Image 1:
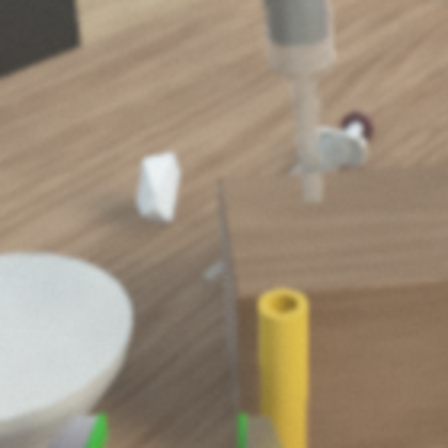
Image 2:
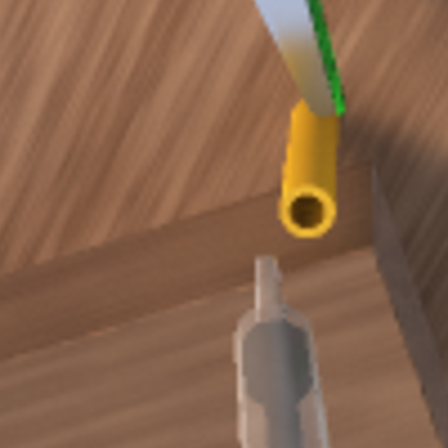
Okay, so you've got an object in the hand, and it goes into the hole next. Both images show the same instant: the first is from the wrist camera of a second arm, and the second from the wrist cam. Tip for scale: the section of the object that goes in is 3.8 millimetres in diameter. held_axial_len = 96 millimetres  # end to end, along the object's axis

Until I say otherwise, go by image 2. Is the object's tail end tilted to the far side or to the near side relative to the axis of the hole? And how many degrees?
1° to the far side
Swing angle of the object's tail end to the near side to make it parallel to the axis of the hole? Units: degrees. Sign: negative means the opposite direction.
1
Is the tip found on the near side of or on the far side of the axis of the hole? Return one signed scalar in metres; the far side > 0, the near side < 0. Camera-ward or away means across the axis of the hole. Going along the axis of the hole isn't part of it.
0.0007
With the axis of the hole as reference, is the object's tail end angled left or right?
right
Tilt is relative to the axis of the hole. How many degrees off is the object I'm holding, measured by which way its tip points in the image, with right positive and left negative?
-5°
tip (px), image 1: x=313, y=197
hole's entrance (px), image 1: x=282, y=303
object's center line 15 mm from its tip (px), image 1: x=305, y=106
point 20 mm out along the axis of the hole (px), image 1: x=281, y=198
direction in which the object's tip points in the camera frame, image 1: [0.11, 0.87, 0.47]
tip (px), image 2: x=266, y=265
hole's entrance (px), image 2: x=307, y=211
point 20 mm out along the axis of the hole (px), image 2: x=303, y=262
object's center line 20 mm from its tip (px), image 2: x=273, y=331
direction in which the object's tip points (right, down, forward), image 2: [-0.15, -0.35, 0.92]
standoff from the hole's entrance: 0.0207 m
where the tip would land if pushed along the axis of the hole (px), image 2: x=273, y=212
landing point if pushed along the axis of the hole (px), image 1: x=312, y=306
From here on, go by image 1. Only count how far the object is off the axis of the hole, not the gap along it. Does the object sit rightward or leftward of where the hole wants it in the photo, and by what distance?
Rightward, 4.9 mm
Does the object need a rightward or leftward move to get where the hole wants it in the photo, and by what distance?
Leftward, 4.9 mm
